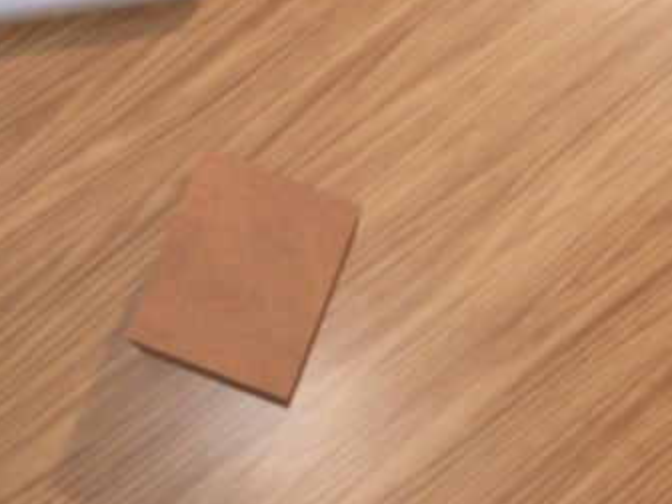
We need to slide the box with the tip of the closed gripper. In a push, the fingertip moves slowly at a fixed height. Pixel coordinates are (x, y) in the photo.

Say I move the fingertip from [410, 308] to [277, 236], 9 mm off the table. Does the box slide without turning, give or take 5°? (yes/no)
no
